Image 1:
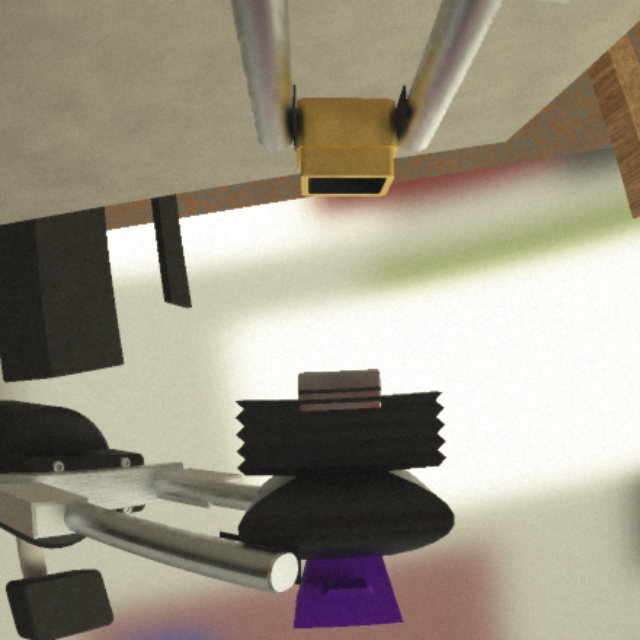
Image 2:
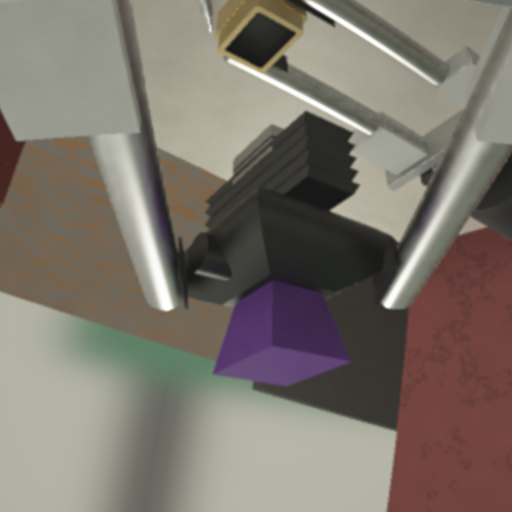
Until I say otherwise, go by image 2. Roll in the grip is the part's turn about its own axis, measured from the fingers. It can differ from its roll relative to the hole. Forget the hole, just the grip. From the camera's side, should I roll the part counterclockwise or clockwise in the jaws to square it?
counterclockwise
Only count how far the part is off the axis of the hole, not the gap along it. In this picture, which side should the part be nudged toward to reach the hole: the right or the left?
It should be nudged toward the left.
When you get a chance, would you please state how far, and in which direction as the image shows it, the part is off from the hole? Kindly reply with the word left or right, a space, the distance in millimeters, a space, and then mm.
right 5.4 mm
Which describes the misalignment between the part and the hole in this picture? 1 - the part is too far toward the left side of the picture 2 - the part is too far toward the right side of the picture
2
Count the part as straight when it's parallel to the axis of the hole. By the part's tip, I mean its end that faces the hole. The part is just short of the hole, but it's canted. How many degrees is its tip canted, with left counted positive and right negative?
+2°
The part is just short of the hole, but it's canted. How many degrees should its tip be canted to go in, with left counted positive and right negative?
-2°
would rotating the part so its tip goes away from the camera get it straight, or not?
yes
